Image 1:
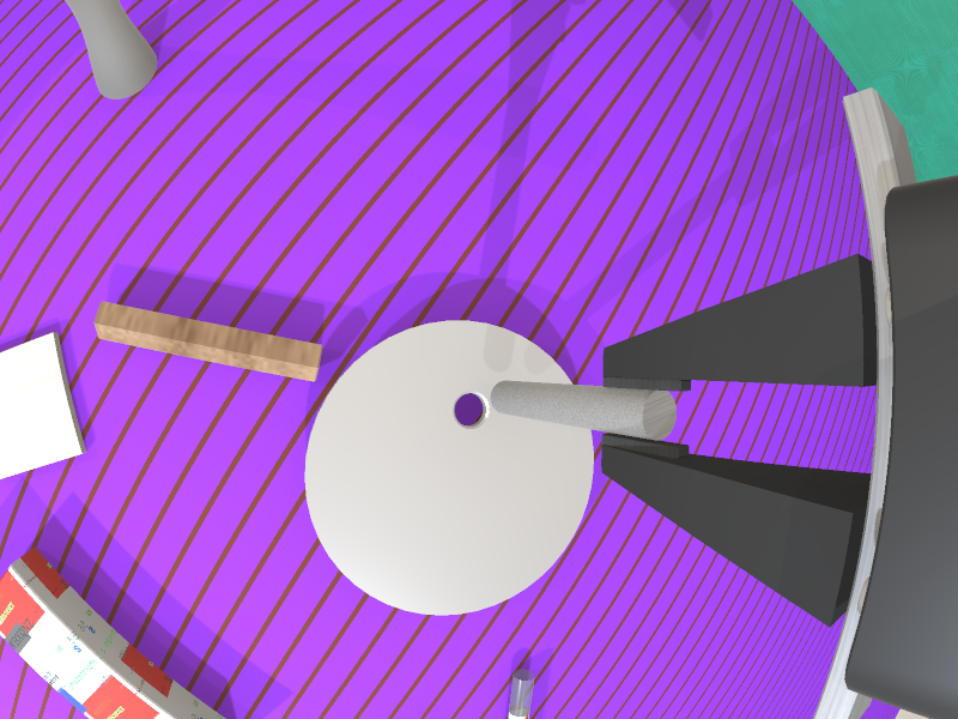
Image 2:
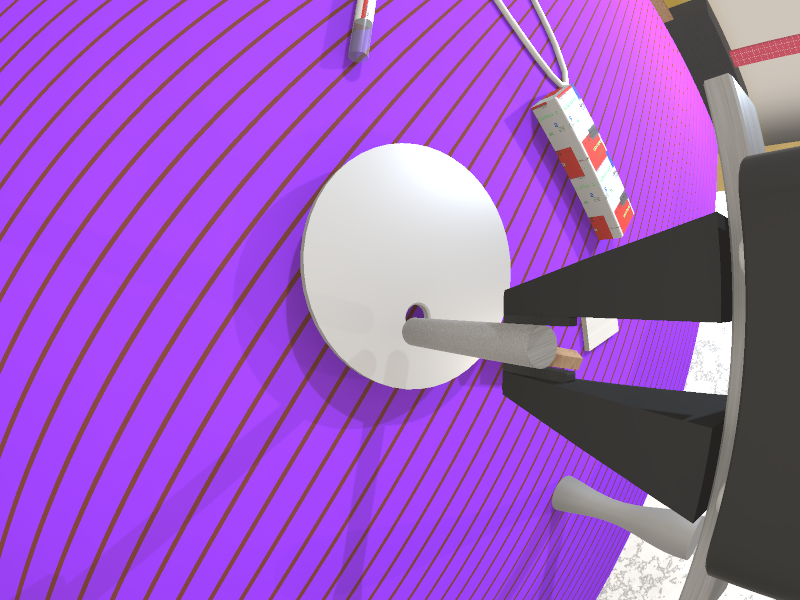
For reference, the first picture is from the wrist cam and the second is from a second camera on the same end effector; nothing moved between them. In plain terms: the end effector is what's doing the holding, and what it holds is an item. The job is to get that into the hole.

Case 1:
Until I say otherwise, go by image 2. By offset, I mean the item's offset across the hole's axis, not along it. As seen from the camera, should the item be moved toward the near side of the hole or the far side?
far

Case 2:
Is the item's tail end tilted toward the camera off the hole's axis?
Yes
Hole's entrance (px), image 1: (471, 410)
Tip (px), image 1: (505, 397)
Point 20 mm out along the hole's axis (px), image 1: (493, 415)
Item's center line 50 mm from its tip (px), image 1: (606, 409)
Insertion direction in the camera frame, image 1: [-0.35, 0.01, 0.94]
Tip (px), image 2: (414, 331)
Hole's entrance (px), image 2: (418, 318)
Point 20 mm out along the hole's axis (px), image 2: (448, 320)
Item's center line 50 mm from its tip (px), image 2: (498, 342)
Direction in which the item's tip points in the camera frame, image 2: [-0.44, 0.00, 0.90]
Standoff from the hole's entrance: 9.8 mm
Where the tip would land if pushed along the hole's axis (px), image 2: (401, 330)
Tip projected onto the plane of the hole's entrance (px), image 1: (493, 395)
